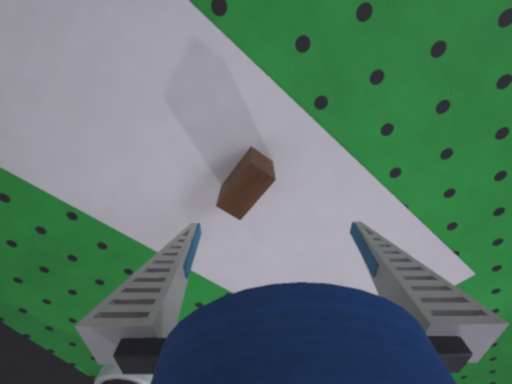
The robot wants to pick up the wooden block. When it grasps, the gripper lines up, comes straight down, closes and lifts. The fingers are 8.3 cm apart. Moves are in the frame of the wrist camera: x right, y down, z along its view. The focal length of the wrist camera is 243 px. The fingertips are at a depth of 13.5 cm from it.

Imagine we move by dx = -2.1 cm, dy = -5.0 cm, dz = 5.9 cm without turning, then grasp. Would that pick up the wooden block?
No

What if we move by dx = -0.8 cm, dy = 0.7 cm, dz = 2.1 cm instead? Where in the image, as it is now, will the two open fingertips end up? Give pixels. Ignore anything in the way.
(195, 234) and (325, 233)

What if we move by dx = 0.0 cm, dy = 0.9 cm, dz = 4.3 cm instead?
(214, 232) and (327, 231)

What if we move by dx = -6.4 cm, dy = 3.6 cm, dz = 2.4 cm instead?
(111, 278) and (238, 277)

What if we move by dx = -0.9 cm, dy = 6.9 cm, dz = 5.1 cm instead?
(203, 309) and (312, 308)
